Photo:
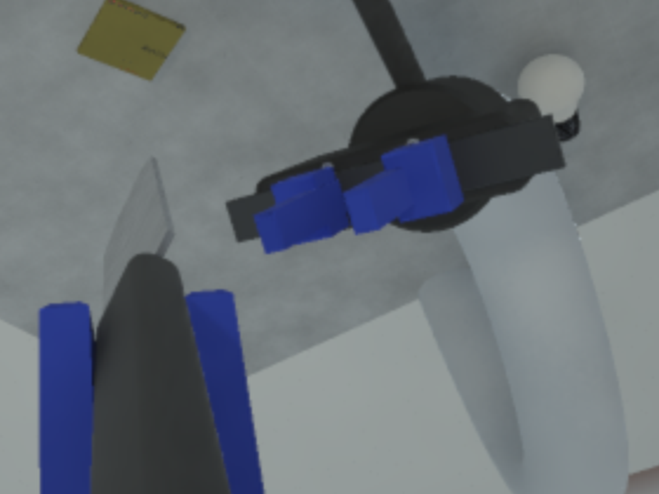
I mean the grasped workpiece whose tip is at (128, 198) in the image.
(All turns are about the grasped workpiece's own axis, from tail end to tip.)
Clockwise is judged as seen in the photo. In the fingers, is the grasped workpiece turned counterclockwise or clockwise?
Clockwise
